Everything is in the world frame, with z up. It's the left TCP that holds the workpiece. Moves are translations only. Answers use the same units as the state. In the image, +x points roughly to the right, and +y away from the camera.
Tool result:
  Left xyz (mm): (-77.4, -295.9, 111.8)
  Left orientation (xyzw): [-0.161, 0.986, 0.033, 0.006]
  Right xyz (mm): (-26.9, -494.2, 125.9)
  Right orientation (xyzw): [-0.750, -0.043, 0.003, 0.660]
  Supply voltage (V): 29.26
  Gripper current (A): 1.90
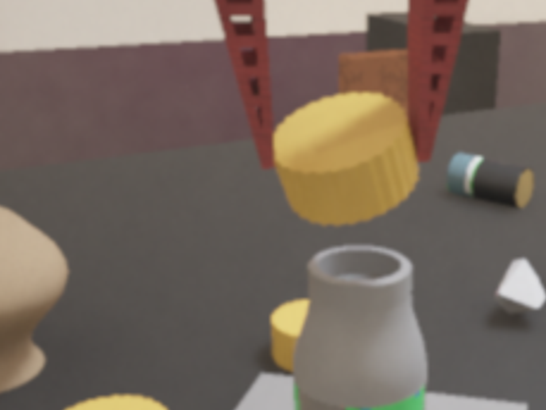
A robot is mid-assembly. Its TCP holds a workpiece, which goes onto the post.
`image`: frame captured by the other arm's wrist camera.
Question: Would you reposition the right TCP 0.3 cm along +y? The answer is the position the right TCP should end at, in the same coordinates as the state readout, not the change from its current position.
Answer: (-26.9, -491.2, 125.9)
